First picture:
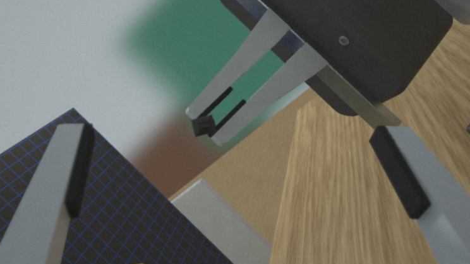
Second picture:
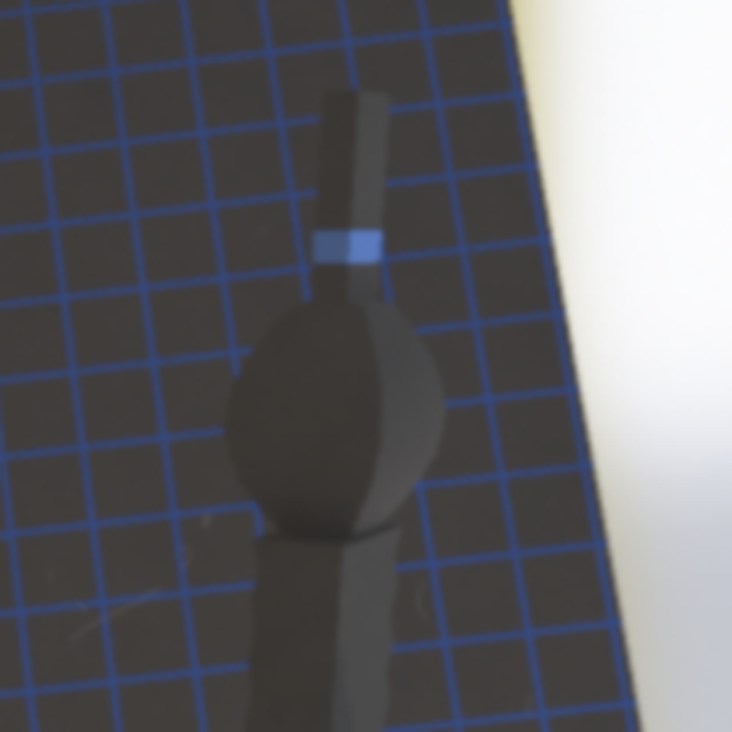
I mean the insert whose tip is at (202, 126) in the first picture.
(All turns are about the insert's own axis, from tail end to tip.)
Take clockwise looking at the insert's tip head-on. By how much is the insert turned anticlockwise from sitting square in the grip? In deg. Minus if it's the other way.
-30.6

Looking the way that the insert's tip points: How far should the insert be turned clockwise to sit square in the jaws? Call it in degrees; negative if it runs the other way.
+30.6

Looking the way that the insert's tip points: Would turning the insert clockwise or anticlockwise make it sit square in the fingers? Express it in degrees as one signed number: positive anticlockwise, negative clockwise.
-30.6
